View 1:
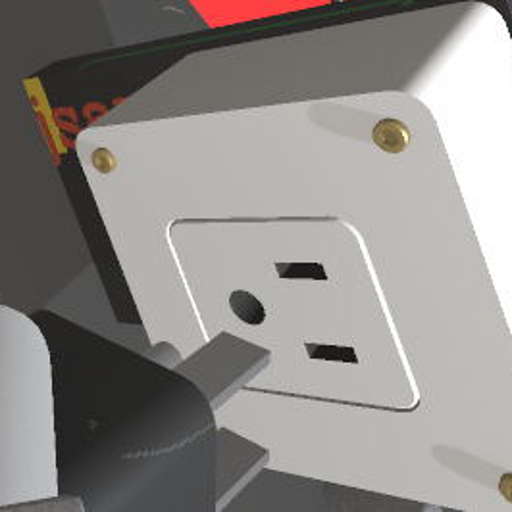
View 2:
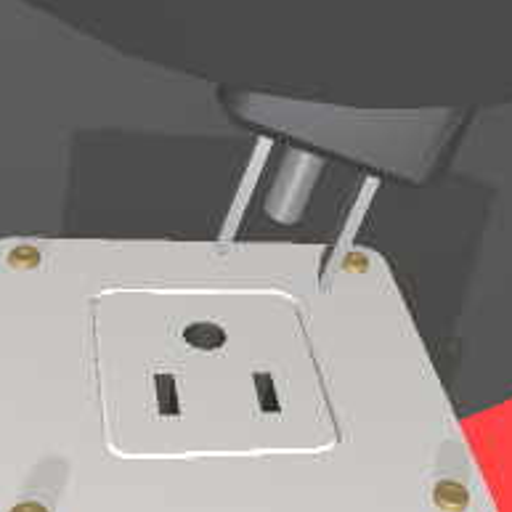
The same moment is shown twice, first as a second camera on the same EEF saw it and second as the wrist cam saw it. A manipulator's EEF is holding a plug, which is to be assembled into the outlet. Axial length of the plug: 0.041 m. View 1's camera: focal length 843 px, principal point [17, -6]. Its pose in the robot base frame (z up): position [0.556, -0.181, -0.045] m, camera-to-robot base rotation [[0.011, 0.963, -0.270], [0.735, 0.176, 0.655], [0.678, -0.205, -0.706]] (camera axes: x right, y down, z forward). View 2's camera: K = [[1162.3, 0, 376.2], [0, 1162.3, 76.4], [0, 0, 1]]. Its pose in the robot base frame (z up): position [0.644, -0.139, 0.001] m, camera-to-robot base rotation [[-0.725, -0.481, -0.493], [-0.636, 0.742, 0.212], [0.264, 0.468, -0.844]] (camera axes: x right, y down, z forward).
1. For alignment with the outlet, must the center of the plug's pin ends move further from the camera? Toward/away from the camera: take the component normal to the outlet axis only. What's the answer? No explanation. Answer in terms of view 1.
Yes
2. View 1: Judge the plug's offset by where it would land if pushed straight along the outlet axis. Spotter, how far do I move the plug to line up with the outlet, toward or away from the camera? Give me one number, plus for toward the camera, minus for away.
-4 mm
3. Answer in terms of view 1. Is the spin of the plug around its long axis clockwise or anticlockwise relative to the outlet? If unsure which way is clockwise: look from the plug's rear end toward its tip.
Clockwise
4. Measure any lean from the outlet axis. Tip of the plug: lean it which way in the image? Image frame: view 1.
Left
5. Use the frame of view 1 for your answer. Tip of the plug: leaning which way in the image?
Right
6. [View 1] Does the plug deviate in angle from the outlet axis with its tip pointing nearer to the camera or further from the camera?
Further
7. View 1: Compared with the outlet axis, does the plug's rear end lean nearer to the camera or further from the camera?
Nearer
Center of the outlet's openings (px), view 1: [282, 309]
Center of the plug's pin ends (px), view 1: [210, 376]
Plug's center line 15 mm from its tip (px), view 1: [135, 436]
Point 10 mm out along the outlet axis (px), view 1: [251, 351]
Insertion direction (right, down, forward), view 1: [0.64, -0.31, 0.70]
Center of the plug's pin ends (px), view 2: [276, 237]
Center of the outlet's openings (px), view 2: [211, 365]
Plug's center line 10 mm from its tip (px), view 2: [306, 169]
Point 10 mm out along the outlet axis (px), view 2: [223, 303]
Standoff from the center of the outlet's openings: 21 mm
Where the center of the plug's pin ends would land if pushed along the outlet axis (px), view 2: [247, 373]
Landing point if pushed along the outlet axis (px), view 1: [282, 282]
